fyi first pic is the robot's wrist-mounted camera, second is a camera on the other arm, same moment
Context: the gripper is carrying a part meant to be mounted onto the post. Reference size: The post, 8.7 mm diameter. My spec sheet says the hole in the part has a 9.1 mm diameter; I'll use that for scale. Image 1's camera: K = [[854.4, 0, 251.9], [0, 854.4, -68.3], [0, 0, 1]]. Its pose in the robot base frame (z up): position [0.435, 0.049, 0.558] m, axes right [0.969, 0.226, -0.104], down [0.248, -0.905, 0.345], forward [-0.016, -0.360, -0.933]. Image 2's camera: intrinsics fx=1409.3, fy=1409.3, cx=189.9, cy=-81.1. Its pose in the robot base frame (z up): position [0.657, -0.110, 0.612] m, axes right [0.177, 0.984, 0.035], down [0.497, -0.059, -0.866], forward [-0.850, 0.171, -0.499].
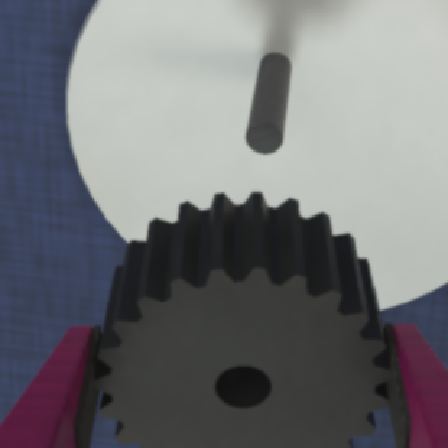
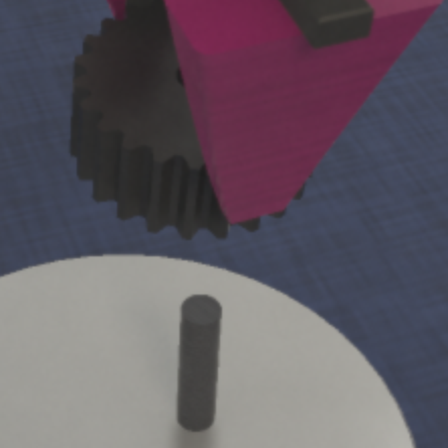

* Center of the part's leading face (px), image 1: (243, 301)
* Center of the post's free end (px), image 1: (264, 138)
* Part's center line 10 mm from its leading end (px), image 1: (243, 345)
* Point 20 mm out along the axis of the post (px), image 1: (255, 193)
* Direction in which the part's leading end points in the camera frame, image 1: [-0.01, -0.35, 0.94]
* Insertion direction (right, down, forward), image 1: [0.10, -0.35, 0.93]
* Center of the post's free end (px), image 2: (201, 309)
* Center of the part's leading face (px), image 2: (192, 145)
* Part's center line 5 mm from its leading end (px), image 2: (194, 126)
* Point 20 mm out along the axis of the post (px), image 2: (205, 237)
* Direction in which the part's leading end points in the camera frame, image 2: [-0.08, 0.81, 0.59]
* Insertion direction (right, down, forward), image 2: [-0.03, 0.87, 0.50]
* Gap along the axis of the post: 45 mm
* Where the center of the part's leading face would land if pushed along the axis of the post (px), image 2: (184, 315)
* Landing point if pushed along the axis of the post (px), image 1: (265, 152)
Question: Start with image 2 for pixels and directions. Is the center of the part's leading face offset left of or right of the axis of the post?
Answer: Left
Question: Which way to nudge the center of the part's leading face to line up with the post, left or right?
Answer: Right
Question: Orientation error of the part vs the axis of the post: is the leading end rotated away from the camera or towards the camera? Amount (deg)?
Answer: 6 degrees away
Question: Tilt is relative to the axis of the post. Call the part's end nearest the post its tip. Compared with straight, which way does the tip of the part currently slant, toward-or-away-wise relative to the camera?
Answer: Away from the camera
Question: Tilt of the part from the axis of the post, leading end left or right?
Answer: Left
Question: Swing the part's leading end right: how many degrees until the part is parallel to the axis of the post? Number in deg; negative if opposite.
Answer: +3
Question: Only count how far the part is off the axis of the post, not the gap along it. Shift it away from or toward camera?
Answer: Away
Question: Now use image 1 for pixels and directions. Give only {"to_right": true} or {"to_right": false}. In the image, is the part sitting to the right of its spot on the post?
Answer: {"to_right": true}
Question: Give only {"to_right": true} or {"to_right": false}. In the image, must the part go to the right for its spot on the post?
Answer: {"to_right": false}
